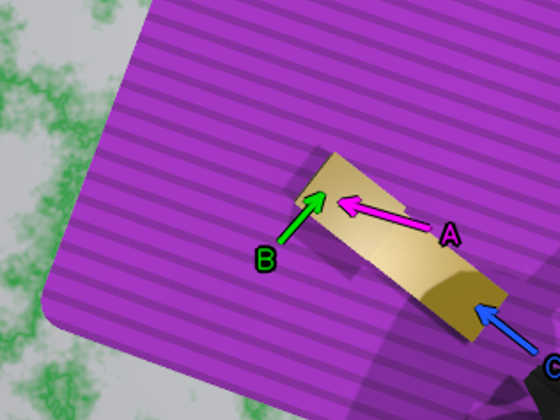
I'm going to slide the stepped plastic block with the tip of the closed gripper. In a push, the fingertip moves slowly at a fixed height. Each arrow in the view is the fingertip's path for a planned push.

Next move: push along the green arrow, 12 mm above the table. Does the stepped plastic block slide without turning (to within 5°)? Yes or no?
No
